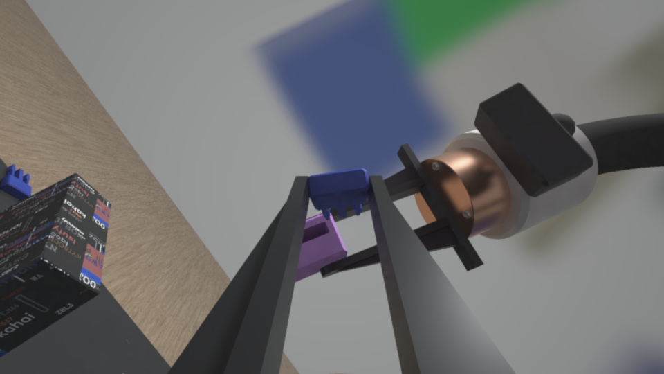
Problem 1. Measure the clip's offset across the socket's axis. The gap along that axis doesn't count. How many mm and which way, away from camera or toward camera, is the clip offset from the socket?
6.2 mm away from the camera.
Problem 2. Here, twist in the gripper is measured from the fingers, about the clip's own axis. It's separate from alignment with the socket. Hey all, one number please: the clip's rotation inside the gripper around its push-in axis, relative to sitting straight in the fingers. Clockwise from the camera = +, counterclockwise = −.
-7°
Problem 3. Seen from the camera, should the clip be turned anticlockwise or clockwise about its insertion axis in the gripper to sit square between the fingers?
Clockwise
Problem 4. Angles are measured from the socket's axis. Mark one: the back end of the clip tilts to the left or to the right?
left
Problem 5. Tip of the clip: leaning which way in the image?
Right
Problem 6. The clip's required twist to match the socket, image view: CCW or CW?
CCW
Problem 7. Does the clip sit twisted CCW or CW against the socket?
It sits twisted 15° CW.
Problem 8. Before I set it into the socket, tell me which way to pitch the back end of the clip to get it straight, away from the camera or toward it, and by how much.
Away from the camera by 5°
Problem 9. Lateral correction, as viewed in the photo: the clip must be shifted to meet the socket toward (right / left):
Left
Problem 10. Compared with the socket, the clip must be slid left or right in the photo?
Left
